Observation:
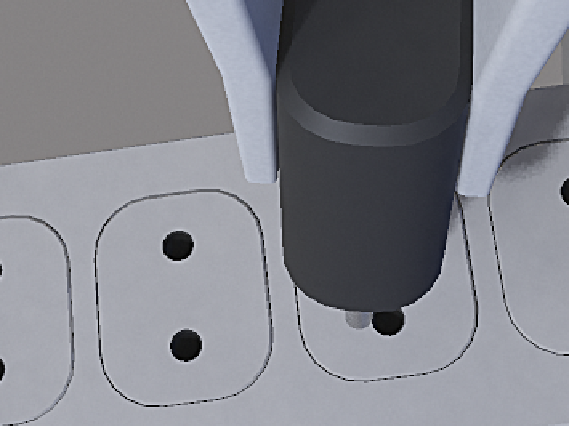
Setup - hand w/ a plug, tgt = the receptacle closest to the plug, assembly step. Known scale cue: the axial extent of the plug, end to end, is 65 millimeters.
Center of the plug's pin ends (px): (361, 267)
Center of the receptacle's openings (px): (381, 268)
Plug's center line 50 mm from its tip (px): (372, 89)
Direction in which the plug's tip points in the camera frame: [0.03, 0.55, 0.84]
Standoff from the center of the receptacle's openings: 21 mm
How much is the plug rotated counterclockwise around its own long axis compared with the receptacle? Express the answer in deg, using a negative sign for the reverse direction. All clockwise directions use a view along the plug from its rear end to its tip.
-9.9
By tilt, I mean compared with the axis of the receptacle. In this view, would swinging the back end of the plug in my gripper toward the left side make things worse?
No
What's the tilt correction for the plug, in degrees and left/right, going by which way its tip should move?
5.8° right
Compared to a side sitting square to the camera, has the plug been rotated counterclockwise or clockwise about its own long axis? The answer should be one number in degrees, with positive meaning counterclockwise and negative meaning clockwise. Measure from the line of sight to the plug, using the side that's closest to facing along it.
0.0
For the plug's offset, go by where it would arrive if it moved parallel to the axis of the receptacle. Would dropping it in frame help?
No
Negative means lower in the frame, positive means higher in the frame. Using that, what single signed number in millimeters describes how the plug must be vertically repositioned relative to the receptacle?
+5 mm
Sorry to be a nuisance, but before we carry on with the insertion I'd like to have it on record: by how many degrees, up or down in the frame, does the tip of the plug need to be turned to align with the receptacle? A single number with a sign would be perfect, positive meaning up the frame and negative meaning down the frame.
+13.5°
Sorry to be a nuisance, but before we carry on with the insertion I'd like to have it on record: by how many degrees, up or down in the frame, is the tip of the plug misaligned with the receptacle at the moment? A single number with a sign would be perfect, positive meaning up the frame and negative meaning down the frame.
-13.5°
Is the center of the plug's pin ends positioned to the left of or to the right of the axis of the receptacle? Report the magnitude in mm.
Left, 2 mm
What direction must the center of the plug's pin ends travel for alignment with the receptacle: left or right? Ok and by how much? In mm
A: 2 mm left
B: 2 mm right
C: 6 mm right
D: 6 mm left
B
